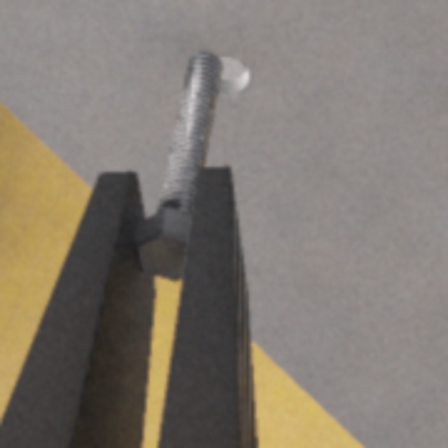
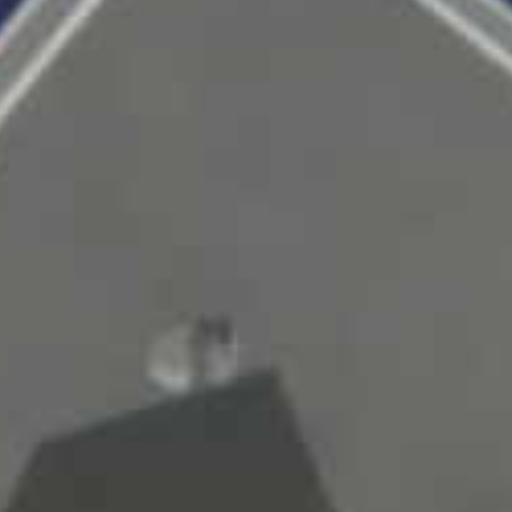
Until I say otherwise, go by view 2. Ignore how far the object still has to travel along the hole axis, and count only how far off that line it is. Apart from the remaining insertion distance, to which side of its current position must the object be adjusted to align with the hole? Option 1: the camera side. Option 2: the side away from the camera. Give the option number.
2
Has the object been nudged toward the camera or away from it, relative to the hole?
Toward it
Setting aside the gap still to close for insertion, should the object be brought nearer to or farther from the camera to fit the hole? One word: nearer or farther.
farther
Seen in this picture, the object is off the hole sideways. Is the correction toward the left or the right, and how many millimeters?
Toward the left, 2.3 mm
